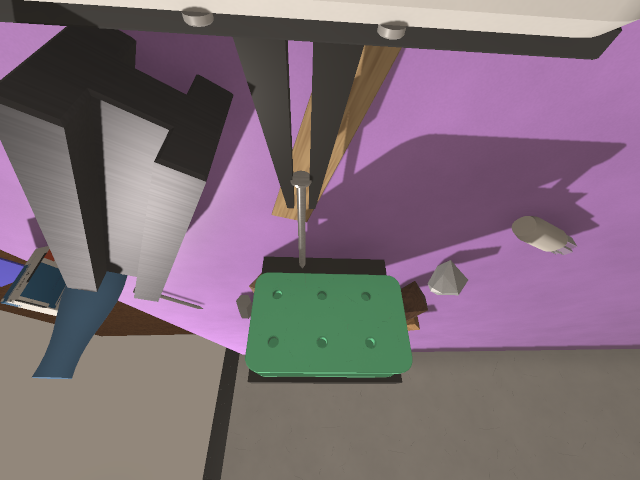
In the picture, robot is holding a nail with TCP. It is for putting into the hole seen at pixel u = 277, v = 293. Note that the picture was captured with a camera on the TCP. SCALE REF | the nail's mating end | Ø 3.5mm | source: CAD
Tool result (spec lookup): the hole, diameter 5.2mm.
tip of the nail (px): (302,267)
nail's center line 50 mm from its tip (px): (301,216)
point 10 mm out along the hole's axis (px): (275,287)
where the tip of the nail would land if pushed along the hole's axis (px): (302,270)
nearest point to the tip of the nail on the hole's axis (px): (276,291)

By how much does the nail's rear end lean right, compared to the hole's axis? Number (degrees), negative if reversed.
-0.1

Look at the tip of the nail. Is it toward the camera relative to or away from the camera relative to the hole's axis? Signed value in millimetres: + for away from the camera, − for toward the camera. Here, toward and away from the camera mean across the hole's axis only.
12.6

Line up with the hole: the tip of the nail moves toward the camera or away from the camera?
toward
